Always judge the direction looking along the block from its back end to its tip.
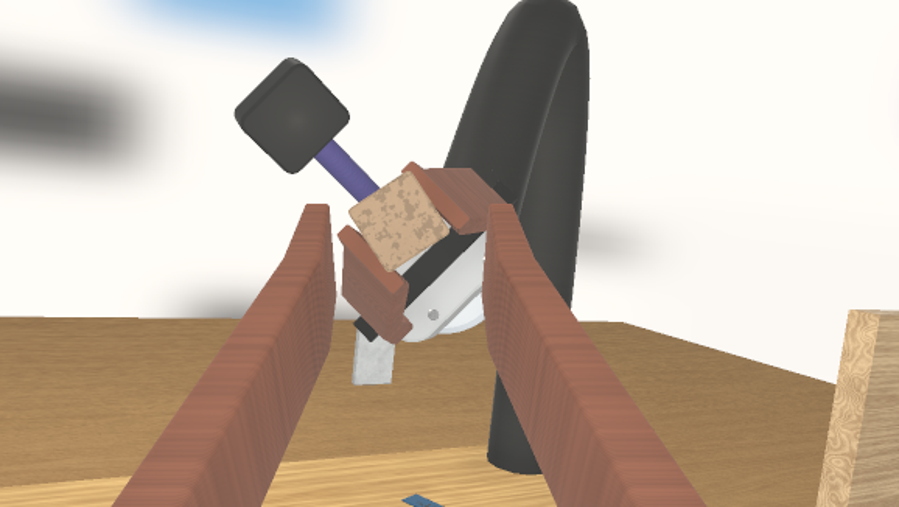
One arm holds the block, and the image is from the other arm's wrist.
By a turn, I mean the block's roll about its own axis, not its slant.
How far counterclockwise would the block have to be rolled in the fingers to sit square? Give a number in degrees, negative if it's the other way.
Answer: -11
